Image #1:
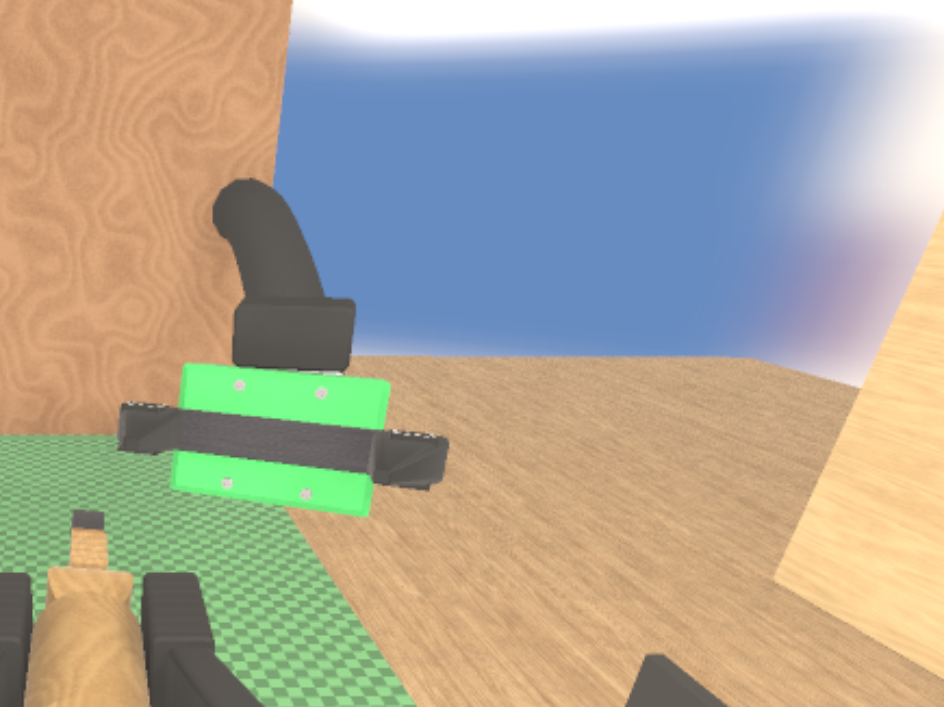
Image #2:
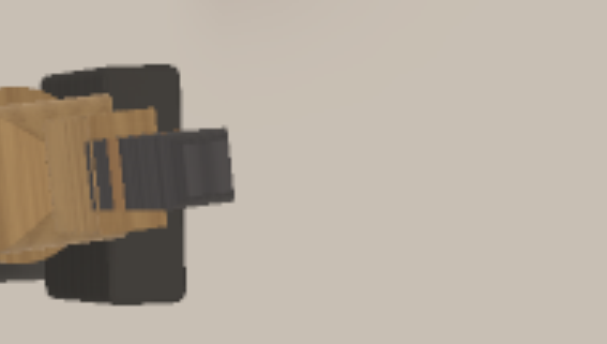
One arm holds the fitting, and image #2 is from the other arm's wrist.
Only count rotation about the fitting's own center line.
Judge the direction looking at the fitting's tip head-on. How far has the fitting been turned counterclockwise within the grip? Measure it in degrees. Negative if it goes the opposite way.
+5
